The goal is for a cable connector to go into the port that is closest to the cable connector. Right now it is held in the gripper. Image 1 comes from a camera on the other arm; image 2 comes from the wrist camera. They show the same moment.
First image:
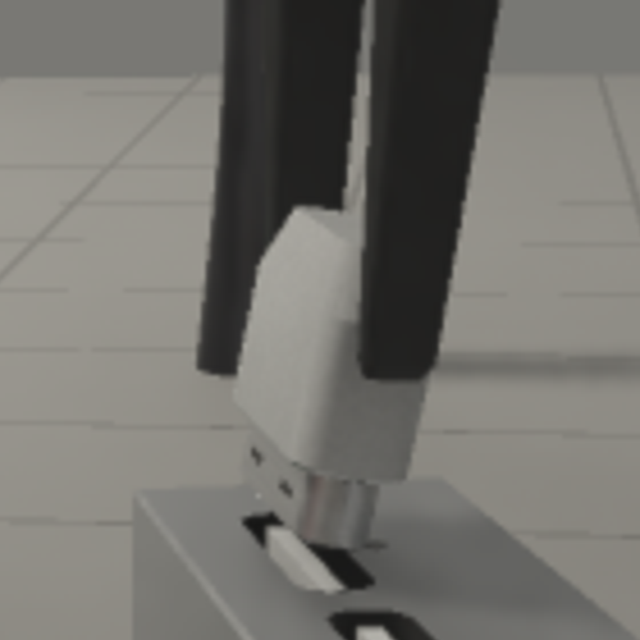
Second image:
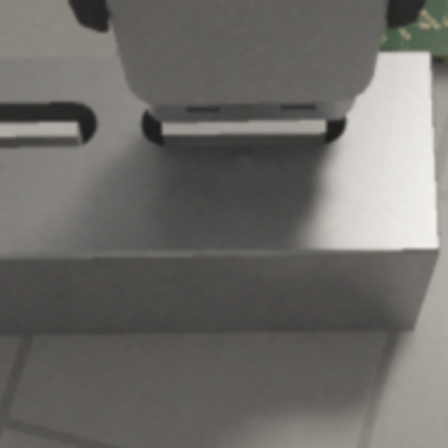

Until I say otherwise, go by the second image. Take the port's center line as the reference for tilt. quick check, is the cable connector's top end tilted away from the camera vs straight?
no
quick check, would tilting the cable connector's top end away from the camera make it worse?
no
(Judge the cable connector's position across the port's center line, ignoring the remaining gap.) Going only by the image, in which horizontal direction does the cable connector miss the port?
Rightward
